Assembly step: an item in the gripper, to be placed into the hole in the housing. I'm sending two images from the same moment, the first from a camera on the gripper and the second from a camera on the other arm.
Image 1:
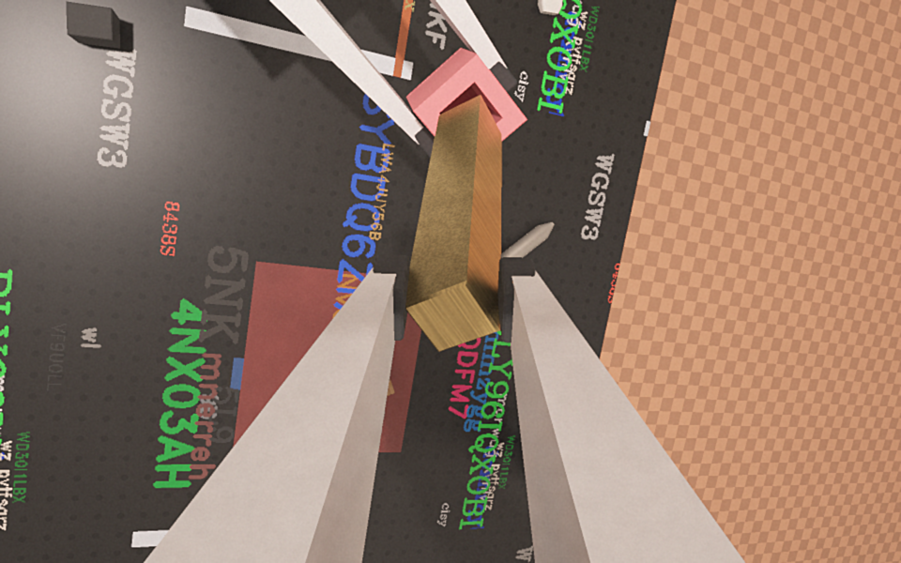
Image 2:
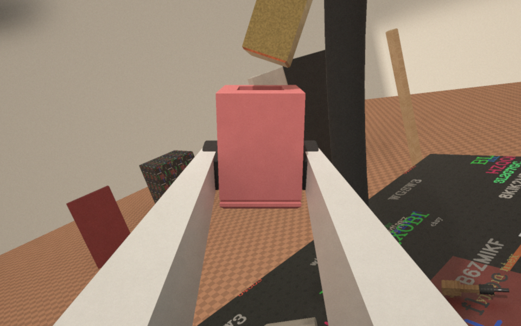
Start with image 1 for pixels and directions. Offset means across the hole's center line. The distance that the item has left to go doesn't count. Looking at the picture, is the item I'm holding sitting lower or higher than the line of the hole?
lower

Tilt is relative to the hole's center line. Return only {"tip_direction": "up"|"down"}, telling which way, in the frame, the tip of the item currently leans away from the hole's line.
{"tip_direction": "up"}

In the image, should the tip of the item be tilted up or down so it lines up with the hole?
down

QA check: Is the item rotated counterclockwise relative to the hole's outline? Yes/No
No

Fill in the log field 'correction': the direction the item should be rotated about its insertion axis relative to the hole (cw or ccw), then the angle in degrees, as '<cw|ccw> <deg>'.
ccw 10.3

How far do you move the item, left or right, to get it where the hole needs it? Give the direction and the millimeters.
1.9 mm right

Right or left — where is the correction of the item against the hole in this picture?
Right

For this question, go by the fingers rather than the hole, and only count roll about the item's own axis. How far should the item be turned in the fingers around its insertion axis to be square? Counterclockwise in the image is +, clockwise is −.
-29.6°

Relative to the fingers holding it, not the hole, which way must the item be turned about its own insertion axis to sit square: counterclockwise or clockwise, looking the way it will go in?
Clockwise

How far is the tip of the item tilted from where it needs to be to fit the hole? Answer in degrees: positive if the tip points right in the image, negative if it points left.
+10.8°

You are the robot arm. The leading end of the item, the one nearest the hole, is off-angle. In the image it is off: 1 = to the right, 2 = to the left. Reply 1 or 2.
1
